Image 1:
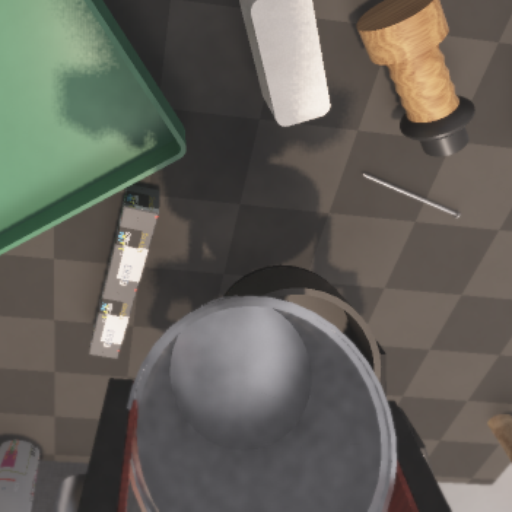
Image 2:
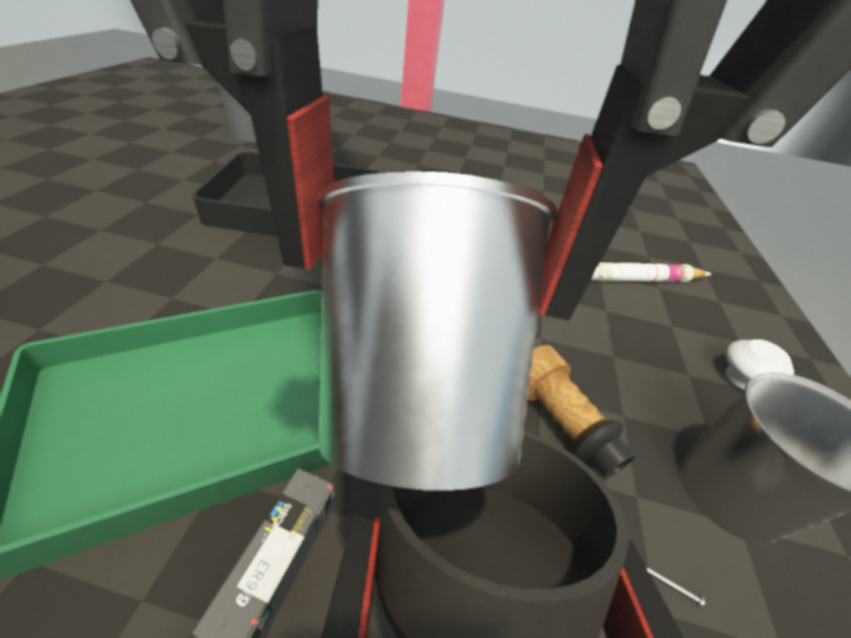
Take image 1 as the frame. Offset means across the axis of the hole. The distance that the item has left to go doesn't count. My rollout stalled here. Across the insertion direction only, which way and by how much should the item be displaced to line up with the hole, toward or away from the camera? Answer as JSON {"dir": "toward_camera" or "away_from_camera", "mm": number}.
{"dir": "away_from_camera", "mm": 9.8}
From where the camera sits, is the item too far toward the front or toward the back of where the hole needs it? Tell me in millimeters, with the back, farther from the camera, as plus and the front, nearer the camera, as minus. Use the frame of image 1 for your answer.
-9.8 mm
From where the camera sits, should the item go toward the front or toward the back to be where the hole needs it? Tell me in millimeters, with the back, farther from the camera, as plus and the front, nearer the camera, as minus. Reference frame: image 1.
+9.8 mm
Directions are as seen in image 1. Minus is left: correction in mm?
20.8 mm
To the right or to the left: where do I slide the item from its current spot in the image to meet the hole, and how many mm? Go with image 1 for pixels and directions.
To the right, 20.8 mm
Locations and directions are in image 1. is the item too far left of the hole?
yes
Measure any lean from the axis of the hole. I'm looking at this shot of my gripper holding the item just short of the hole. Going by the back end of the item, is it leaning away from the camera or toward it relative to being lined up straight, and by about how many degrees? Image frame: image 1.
Toward the camera, 16.2°
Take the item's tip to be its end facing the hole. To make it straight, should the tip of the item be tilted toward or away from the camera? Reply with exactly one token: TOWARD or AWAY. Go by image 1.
TOWARD
